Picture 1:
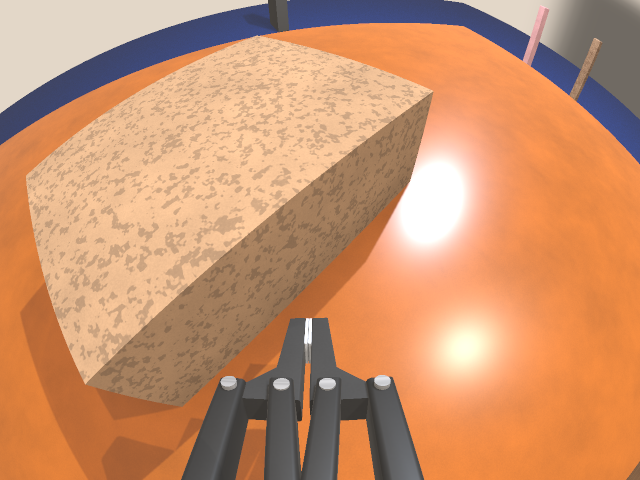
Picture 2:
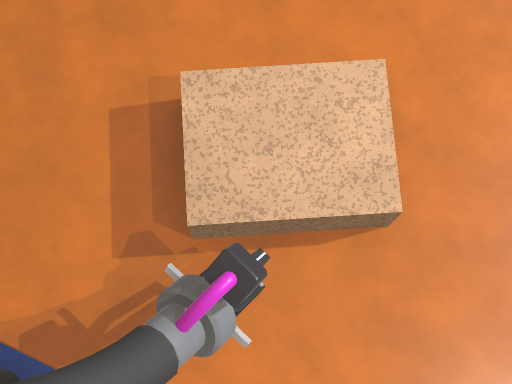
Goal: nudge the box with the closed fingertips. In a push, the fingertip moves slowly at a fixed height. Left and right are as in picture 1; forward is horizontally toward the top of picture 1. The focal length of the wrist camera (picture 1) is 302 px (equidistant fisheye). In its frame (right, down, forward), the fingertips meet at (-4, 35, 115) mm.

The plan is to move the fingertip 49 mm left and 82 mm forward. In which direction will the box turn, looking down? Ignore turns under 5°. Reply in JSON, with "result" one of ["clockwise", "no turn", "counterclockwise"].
{"result": "no turn"}

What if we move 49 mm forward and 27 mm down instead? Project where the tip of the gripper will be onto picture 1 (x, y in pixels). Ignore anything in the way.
(313, 255)

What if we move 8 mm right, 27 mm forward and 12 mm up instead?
(328, 252)
